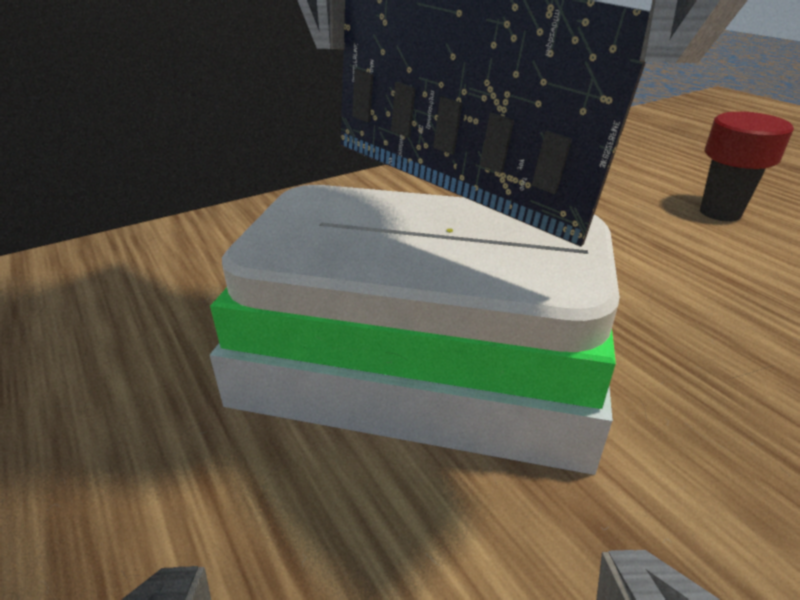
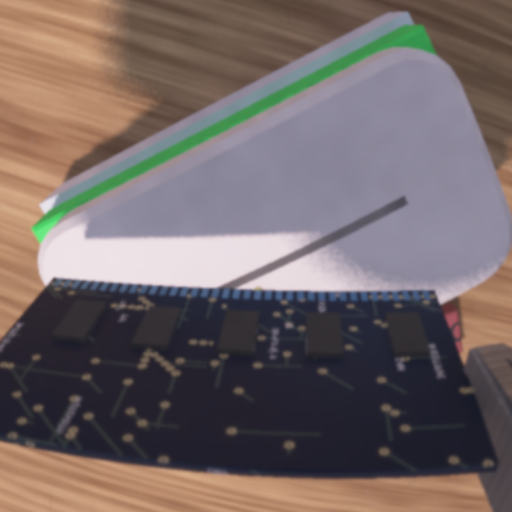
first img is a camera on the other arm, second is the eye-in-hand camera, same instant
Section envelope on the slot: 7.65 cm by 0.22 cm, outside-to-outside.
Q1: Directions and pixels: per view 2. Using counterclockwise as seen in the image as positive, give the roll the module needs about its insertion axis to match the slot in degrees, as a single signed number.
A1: 27
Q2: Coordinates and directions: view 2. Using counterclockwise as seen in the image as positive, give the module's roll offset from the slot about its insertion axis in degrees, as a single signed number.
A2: -27
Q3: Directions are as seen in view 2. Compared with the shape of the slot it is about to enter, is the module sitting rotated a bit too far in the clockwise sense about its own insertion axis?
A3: Yes
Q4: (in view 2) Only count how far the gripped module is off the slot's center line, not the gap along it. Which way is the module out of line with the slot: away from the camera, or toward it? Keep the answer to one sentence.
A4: It is out of line toward the camera.
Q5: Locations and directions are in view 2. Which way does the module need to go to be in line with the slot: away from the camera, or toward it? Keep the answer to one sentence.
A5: It needs to go away from the camera.
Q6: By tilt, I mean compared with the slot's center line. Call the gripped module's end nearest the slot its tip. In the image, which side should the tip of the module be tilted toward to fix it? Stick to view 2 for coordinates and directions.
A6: Left
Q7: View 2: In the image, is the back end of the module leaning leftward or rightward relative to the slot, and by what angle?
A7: Leftward, 5°
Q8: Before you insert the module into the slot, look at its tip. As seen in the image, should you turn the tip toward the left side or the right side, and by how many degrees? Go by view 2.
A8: The left side, 5 degrees
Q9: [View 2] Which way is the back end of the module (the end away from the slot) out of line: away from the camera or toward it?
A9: Away from the camera
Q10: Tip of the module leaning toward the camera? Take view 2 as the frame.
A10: Yes
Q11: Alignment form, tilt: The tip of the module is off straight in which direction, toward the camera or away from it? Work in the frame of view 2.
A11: The tip is off straight by 3° toward the camera.
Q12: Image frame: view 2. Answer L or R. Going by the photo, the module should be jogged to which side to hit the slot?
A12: R
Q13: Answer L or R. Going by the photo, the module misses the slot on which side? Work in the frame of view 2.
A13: L
